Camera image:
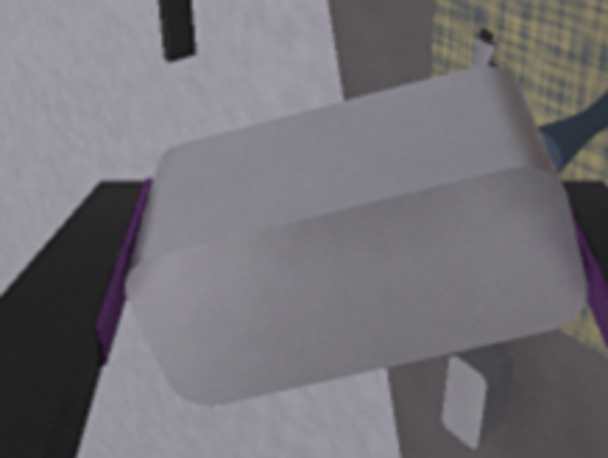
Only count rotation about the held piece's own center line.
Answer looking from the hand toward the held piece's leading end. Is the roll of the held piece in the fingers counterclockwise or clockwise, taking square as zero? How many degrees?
counterclockwise, 16 degrees
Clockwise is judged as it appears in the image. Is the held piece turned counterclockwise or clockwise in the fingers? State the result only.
counterclockwise
